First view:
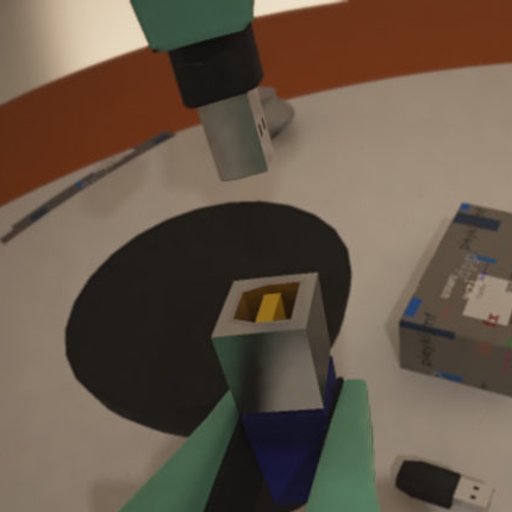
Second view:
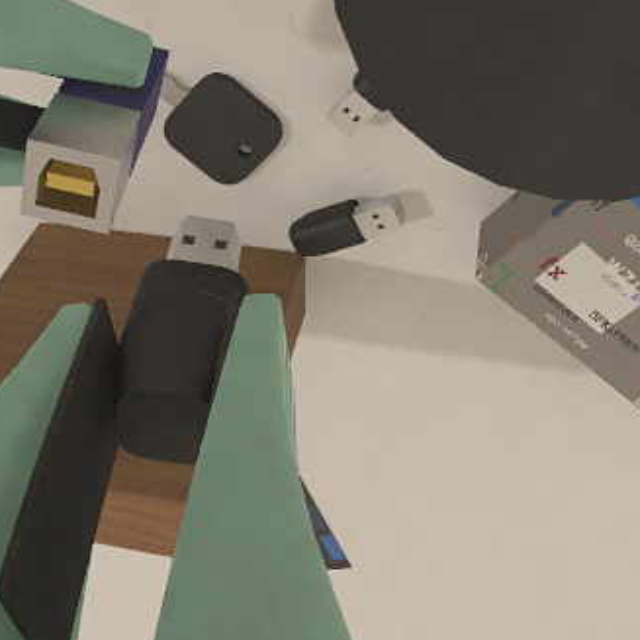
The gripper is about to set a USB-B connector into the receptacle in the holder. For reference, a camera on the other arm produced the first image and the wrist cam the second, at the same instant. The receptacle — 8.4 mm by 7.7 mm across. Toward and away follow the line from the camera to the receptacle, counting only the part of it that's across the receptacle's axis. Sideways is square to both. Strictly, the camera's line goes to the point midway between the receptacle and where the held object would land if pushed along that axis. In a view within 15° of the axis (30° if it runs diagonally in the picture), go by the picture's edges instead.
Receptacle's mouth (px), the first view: (266, 302)
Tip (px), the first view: (247, 168)
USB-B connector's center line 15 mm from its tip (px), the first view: (220, 73)
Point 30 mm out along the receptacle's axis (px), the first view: (218, 64)
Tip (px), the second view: (207, 244)
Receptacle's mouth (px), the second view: (68, 187)
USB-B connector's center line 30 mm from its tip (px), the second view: (168, 414)
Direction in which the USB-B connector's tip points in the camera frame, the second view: [-0.08, -0.62, 0.78]
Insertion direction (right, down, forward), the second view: [-0.06, -0.69, 0.72]
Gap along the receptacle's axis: 11.3 mm
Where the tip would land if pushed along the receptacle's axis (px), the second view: (219, 192)
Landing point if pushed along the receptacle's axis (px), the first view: (261, 235)

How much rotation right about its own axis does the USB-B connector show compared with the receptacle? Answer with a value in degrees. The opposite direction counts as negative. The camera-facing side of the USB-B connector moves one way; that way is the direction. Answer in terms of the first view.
6

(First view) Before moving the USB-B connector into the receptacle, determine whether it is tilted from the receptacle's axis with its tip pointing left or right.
Right

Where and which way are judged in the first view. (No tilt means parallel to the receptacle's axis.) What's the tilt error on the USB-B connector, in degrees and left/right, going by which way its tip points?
6° right

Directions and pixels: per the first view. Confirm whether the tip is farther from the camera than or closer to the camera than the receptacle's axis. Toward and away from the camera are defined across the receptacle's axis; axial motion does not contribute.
Farther
